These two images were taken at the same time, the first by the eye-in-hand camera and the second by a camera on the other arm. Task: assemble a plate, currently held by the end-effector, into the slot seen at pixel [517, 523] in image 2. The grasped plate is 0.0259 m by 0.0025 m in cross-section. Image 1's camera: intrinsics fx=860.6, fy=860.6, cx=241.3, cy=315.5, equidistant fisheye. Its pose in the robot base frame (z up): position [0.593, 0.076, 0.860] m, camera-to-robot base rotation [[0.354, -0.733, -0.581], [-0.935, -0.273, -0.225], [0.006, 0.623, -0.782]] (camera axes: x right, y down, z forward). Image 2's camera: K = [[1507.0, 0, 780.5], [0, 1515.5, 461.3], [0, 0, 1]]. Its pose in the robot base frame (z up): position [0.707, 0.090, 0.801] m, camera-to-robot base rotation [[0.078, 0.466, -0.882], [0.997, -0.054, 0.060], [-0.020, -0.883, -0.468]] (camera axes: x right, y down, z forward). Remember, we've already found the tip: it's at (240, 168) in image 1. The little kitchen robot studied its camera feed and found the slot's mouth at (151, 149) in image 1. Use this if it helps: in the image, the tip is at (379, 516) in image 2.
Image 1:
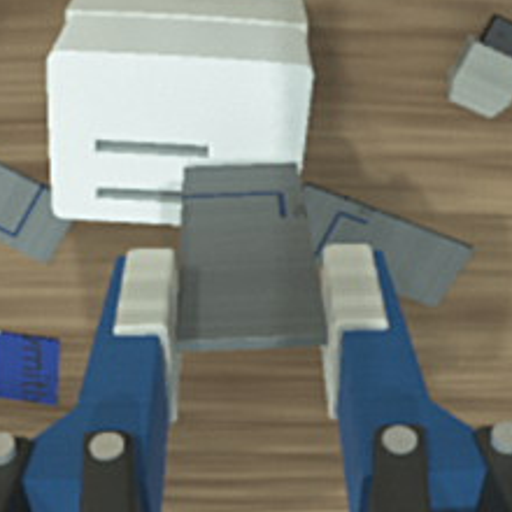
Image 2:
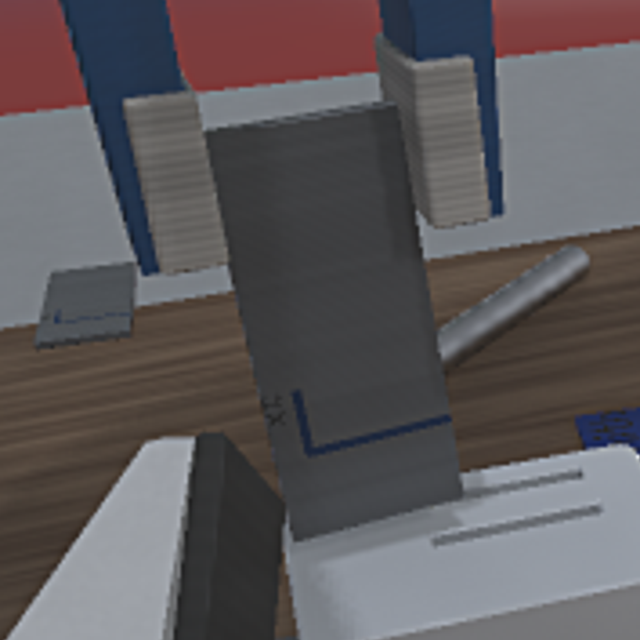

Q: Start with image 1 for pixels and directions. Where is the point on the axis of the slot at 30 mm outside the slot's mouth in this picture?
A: (139, 218)
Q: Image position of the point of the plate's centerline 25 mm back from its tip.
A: (244, 227)
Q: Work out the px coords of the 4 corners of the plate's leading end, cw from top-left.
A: (182, 165), (297, 161), (297, 171), (183, 175)
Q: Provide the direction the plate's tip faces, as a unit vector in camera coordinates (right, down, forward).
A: [-0.04, -0.62, 0.78]
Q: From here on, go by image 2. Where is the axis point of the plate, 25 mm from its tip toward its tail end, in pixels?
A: (349, 366)
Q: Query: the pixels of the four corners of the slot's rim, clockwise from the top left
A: (430, 535), (597, 502), (602, 511), (433, 545)
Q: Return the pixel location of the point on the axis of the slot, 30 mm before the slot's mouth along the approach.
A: (496, 346)
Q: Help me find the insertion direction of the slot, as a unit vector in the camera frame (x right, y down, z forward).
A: [0.02, 0.88, 0.47]
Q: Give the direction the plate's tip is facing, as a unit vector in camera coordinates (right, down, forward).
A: [0.05, 0.88, 0.48]
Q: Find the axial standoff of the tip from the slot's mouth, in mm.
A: 5
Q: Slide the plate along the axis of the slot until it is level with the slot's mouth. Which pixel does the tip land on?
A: (384, 547)
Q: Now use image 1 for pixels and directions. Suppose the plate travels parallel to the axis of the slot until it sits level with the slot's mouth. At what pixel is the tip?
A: (240, 157)
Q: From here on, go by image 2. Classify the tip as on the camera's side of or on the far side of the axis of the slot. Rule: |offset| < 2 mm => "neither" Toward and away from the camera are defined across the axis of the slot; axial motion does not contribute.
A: neither
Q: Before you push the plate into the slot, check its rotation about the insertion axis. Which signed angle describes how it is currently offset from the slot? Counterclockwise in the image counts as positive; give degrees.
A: +6°
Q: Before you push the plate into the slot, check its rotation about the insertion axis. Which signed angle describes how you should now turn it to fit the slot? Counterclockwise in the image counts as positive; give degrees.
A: -6°
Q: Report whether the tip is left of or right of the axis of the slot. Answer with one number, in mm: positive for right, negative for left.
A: -20
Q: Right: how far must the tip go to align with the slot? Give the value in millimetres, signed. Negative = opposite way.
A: 20
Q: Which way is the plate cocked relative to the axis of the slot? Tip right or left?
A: Right
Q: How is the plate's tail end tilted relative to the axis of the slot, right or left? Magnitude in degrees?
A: 2° left
